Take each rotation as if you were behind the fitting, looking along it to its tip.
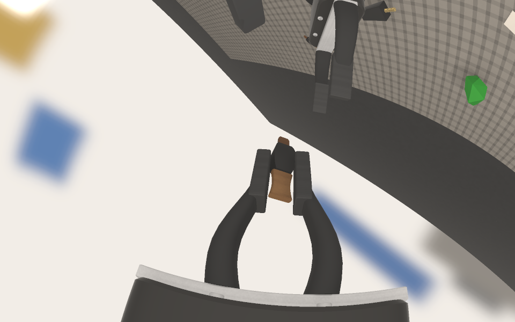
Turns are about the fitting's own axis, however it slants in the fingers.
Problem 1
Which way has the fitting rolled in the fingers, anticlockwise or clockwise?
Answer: clockwise
